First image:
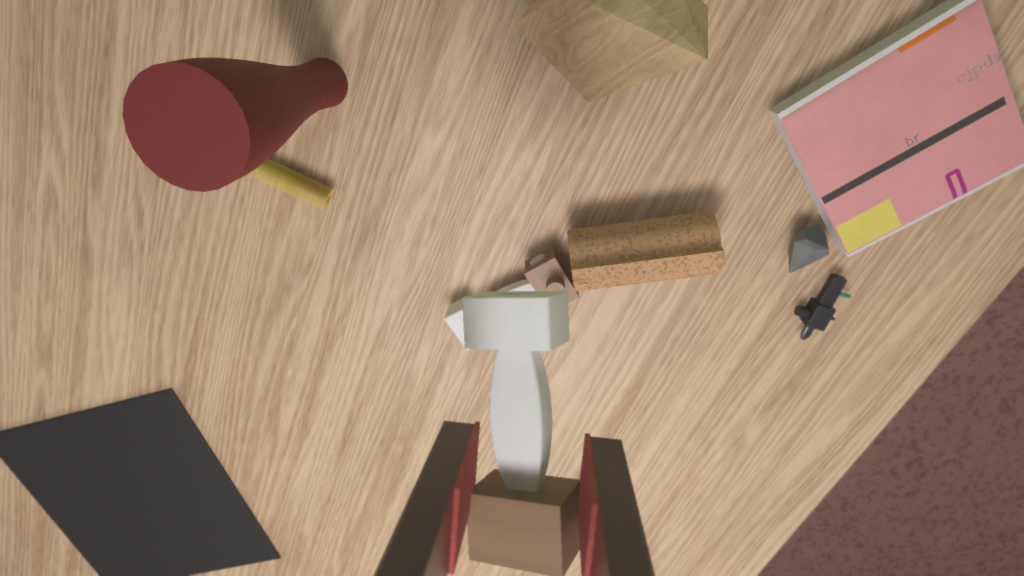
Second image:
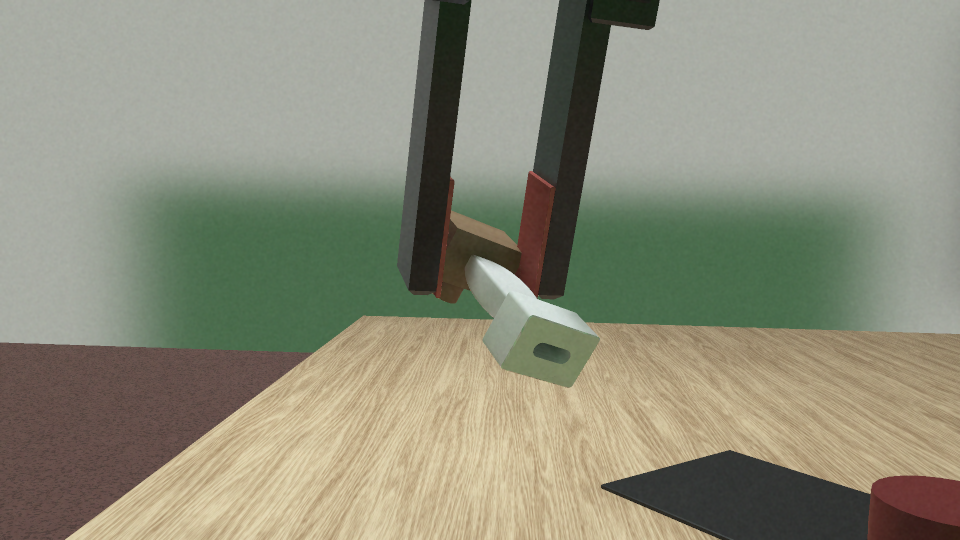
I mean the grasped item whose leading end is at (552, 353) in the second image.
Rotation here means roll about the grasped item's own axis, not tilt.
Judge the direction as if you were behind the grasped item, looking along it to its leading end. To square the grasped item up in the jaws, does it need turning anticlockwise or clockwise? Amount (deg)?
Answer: Clockwise, 20.0°
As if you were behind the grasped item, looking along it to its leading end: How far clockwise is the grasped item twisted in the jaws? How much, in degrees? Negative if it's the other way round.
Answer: -20.0
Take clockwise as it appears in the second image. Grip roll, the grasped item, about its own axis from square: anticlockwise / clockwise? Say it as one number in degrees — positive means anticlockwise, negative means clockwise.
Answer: -20.0
